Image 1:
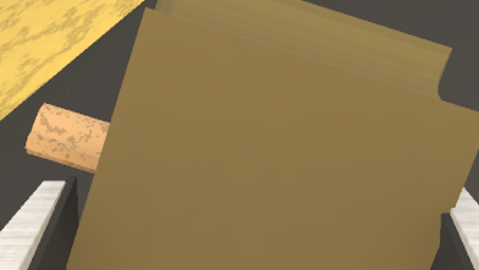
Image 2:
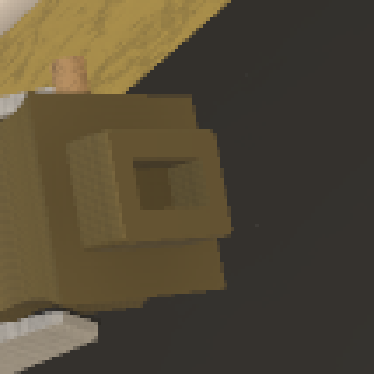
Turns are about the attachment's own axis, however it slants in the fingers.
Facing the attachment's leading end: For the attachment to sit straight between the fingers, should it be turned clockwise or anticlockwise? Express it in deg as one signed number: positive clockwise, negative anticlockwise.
17.7
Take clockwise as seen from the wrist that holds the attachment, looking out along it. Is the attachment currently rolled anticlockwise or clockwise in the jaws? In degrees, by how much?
17.7° clockwise
